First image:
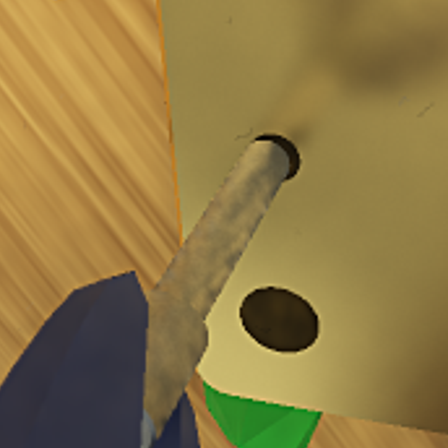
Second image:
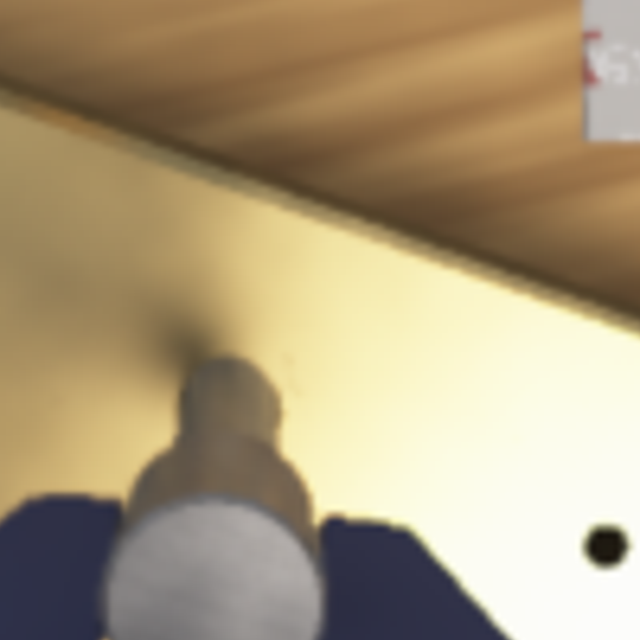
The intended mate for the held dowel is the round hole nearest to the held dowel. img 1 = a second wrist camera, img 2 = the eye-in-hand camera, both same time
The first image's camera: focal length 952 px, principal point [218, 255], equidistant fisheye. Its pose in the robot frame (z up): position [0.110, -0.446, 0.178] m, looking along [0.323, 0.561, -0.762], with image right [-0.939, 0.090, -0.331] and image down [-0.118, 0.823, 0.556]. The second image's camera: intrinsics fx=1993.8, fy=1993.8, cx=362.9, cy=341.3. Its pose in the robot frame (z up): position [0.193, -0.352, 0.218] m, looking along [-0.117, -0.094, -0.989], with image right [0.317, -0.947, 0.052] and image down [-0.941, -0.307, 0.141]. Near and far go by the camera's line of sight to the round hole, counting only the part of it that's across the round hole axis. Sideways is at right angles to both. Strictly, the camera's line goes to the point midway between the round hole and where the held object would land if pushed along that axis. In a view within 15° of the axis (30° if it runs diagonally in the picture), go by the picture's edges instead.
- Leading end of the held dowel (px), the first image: [266, 161]
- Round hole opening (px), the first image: [273, 158]
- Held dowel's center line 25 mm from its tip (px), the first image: [222, 233]
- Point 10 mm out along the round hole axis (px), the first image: [257, 184]
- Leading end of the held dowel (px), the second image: [230, 403]
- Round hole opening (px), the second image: [229, 413]
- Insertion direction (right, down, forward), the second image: [-0.05, -0.14, 0.99]
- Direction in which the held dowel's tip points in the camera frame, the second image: [-0.05, -0.14, 0.99]
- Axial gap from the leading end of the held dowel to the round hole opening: 1.0 mm
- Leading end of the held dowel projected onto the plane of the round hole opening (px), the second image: [230, 401]
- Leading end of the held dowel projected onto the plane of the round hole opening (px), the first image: [268, 159]
